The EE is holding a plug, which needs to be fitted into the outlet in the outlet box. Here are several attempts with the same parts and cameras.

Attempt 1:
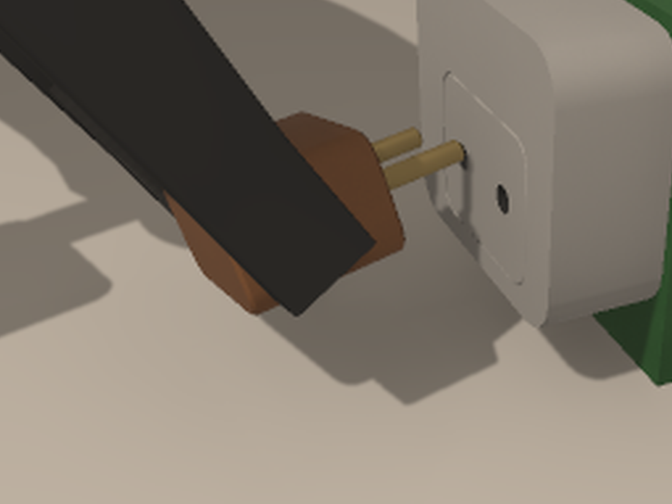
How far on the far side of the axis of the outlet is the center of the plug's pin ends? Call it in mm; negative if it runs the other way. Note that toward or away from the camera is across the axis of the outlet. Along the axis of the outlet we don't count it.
13.1
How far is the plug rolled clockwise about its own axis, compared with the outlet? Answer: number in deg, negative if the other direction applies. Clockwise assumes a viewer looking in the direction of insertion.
-15
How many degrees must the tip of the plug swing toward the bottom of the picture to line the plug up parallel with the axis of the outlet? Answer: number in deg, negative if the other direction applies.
12
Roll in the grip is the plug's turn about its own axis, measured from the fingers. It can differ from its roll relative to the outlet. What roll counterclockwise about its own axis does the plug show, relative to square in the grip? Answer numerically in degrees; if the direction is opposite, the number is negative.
0
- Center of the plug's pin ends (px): (438, 142)
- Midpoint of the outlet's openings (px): (482, 177)

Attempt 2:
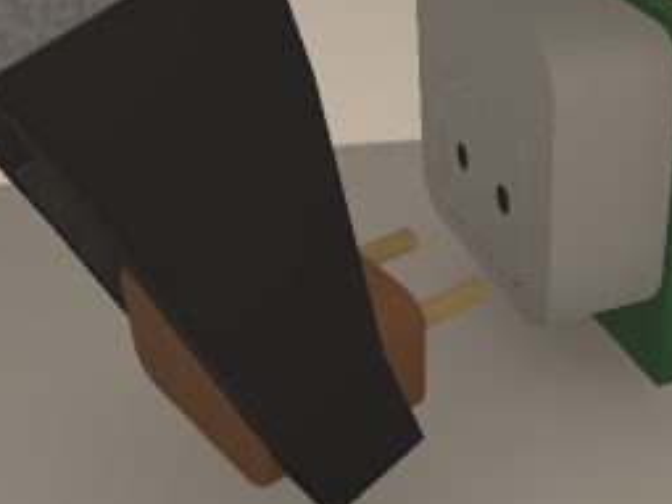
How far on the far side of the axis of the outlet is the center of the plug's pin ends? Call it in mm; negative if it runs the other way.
-9.5
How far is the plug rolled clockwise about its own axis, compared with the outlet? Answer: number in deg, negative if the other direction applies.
5
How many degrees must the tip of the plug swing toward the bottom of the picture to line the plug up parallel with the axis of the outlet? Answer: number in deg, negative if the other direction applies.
10
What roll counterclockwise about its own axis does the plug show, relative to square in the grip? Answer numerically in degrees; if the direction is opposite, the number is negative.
0
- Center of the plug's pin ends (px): (445, 262)
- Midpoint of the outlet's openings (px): (482, 177)

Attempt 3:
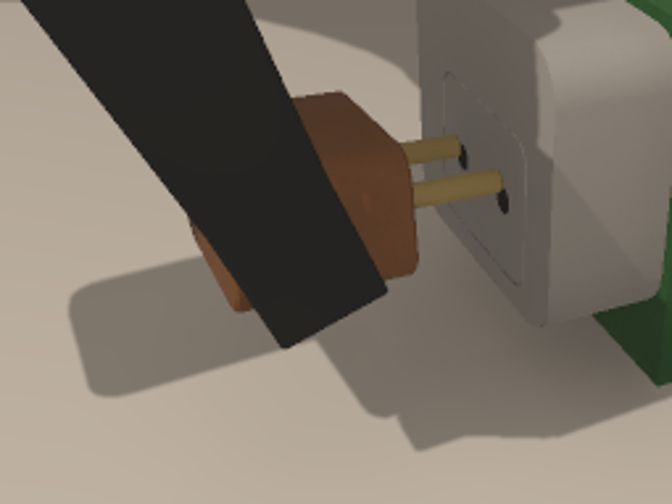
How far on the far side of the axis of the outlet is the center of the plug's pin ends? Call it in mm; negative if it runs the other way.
-7.0
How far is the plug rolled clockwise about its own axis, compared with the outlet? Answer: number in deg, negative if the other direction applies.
-5
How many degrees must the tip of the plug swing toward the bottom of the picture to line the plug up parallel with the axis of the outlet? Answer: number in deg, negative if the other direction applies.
0
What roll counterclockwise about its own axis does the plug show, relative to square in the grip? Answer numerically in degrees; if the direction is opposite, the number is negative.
5
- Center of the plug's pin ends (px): (478, 161)
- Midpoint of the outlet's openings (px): (482, 177)

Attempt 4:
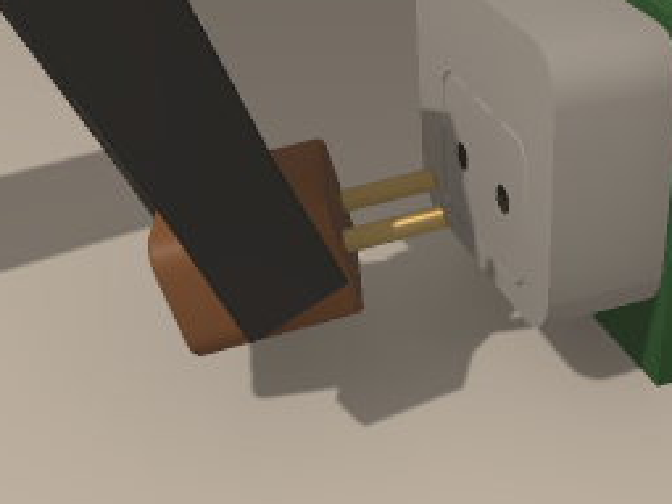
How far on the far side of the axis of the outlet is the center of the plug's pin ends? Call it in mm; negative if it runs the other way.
2.9
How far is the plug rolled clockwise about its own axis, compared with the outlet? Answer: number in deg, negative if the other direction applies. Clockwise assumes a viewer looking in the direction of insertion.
-8
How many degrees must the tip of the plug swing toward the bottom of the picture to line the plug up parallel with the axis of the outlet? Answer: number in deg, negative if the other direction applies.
4
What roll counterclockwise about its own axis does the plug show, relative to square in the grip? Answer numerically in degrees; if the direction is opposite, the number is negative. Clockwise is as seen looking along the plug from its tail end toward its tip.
-11
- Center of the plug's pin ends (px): (440, 195)
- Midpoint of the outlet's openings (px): (482, 177)

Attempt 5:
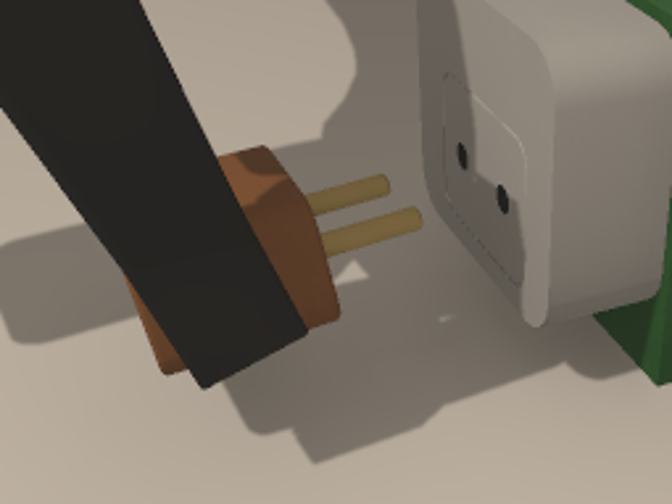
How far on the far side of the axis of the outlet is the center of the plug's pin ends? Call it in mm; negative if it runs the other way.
2.5
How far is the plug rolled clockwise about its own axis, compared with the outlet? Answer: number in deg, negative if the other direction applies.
-8
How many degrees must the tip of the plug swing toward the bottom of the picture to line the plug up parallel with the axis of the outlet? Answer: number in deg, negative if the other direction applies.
5
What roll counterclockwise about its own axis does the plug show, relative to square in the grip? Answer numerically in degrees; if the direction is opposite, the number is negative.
0
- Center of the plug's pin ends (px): (402, 199)
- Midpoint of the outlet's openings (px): (482, 177)

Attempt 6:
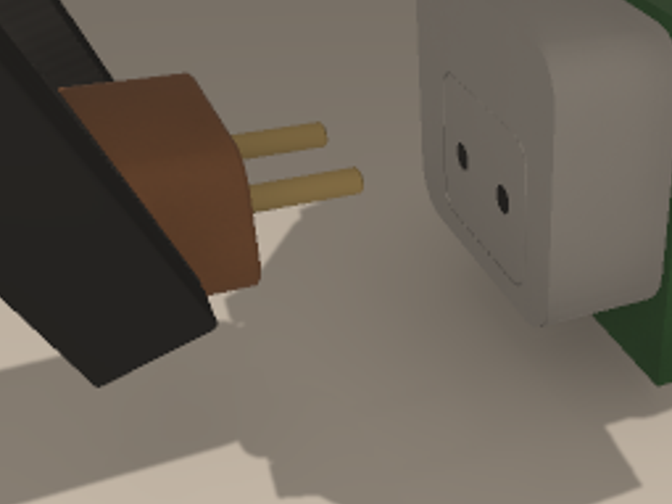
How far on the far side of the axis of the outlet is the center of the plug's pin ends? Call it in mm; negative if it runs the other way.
-12.7
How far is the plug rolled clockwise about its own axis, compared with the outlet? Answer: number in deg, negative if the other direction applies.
-1
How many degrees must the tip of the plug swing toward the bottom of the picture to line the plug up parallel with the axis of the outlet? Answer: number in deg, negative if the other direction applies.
0
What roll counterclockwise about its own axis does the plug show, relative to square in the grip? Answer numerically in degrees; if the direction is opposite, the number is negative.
10
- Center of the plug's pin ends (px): (341, 155)
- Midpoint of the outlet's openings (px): (482, 177)

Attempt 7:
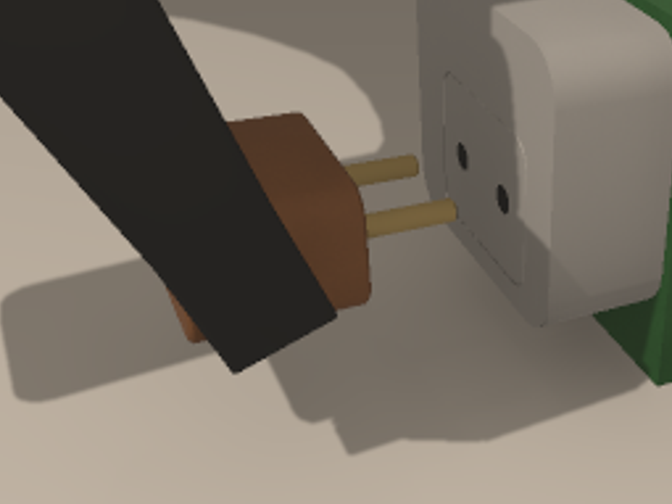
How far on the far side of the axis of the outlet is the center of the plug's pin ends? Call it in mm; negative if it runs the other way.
0.0
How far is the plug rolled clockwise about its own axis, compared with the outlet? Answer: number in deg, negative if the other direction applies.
0
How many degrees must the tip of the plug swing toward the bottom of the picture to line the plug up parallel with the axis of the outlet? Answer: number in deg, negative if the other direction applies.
0
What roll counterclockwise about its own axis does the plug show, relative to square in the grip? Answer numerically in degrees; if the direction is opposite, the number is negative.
0
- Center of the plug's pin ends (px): (434, 186)
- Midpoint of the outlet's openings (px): (482, 177)

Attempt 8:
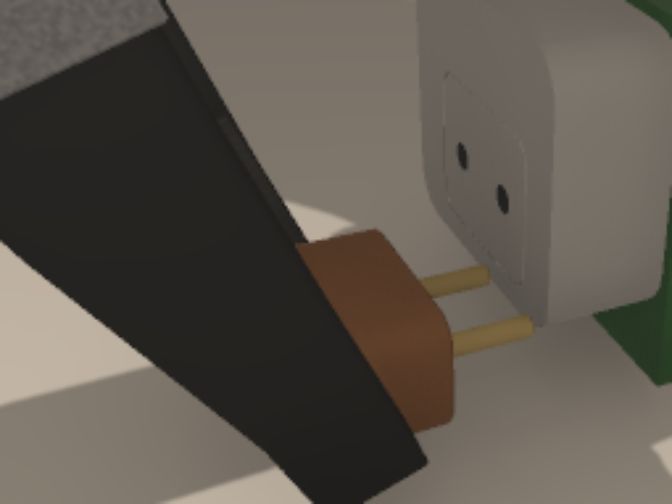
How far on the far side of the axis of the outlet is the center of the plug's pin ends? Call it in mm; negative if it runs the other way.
-3.3
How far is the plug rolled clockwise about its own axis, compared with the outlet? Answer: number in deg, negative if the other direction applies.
0
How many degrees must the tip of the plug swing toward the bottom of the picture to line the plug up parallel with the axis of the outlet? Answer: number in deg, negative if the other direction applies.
0
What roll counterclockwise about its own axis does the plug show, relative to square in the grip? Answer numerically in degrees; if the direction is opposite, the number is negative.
6
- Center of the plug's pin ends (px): (508, 298)
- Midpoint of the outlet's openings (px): (482, 177)
